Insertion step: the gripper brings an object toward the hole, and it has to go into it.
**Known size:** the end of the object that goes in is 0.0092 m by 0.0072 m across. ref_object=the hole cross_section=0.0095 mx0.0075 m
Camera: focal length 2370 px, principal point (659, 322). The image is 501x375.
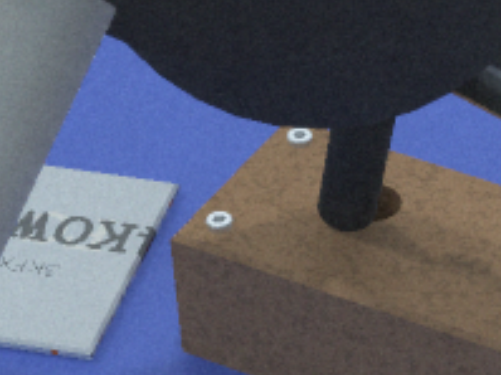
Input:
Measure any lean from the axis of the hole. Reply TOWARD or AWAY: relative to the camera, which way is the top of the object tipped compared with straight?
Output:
TOWARD
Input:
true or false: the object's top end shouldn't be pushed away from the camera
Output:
false
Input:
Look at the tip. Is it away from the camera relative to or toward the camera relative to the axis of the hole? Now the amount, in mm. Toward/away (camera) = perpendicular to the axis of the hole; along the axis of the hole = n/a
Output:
toward, 3.3 mm
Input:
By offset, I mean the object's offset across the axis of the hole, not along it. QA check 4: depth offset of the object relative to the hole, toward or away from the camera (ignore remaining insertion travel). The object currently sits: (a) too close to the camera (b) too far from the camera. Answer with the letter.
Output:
a
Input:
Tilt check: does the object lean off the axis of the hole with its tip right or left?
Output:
left
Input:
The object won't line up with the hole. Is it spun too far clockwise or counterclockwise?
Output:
It's spun 25° too far clockwise.
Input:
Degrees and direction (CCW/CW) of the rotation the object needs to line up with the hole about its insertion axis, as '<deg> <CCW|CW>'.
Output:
25 CCW
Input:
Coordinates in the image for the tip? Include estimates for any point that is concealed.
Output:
(346, 208)
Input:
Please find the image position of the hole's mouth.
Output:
(371, 202)
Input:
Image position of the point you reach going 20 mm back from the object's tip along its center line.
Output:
(360, 133)
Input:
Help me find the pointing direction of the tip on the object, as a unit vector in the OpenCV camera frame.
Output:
[-0.21, 0.51, 0.83]
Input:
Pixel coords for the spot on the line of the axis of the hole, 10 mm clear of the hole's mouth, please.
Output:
(369, 151)
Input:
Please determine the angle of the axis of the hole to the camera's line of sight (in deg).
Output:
52°
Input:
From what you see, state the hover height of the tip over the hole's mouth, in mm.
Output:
1.5 mm
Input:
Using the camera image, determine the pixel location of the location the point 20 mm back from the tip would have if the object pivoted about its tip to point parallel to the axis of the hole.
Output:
(341, 103)
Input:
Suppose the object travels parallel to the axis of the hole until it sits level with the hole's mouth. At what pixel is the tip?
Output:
(347, 216)
